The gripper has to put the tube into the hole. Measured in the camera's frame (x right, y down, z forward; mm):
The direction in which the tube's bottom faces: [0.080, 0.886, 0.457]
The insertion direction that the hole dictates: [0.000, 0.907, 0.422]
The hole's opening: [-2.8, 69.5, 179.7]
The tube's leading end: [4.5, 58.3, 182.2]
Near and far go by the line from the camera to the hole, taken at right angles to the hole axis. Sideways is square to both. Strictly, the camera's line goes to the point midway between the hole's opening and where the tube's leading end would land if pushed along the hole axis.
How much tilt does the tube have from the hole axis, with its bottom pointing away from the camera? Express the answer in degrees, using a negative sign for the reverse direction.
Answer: 2
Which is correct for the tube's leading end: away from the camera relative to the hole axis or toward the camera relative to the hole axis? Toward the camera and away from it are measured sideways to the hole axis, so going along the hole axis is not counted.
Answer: away
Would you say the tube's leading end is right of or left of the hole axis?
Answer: right
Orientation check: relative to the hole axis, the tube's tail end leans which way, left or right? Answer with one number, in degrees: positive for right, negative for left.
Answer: -5
